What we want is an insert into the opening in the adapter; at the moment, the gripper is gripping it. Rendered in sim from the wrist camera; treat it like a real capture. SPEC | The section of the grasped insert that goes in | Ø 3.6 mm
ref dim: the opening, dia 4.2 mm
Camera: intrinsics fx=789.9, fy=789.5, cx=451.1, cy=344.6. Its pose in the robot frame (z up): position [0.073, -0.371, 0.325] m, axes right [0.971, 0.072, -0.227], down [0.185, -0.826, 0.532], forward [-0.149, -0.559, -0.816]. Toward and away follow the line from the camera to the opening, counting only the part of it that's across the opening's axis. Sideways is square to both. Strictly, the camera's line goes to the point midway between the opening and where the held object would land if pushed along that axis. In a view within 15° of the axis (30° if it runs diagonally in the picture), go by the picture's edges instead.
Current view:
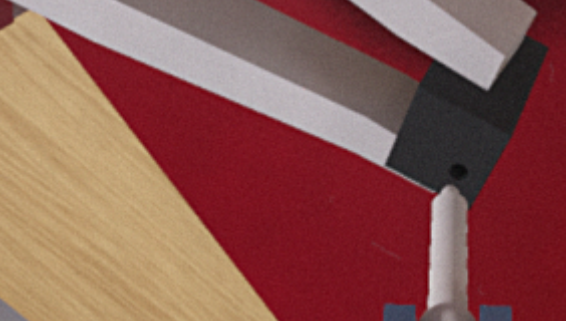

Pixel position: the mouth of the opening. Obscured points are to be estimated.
(458, 172)
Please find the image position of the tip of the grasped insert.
(450, 189)
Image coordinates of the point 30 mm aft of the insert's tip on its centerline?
(448, 293)
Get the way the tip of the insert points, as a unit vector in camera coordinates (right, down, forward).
[0.01, -0.74, 0.67]
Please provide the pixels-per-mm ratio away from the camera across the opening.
3.8
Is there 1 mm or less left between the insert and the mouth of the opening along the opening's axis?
No
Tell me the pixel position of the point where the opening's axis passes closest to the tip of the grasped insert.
(448, 195)
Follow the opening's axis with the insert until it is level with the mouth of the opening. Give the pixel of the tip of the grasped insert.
(460, 166)
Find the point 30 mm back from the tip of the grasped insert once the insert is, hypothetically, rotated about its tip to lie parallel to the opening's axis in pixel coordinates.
(402, 289)
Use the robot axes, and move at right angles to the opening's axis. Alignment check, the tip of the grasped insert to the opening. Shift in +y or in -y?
-y
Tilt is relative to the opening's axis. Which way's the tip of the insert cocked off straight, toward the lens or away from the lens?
Away
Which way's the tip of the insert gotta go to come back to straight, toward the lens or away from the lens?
Toward
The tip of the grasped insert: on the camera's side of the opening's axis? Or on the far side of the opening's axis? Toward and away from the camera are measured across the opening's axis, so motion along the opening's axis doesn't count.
Camera's side
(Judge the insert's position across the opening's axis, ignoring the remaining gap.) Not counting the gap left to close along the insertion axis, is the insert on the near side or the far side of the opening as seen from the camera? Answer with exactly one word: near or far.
near
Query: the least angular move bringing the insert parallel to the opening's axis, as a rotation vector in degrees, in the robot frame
[1, -15, -4]
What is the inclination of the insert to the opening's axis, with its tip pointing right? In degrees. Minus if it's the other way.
-14
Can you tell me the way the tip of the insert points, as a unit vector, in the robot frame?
[-0.23, 0.23, -0.95]
